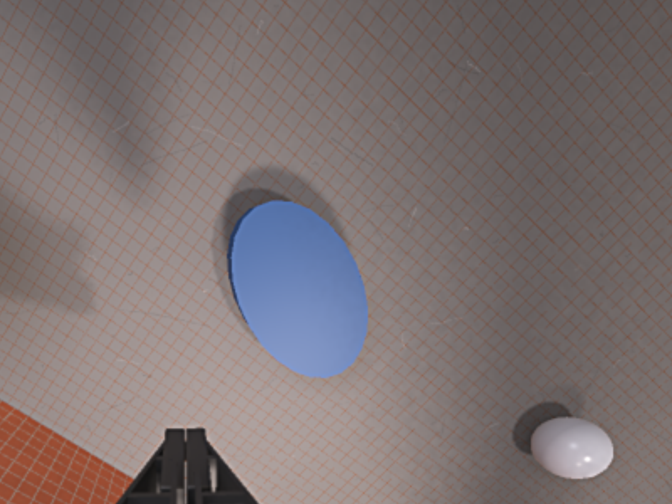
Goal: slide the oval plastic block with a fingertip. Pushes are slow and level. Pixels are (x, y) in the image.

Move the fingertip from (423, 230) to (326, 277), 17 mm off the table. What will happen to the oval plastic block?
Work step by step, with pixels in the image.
In the image, it goes mostly left.
The center of mass is at (296, 292).
The push's line passes through the center of mass.
Pushing left, through the center of mass, slides it with almost no turn.
Answer: It slides along with almost no turn.
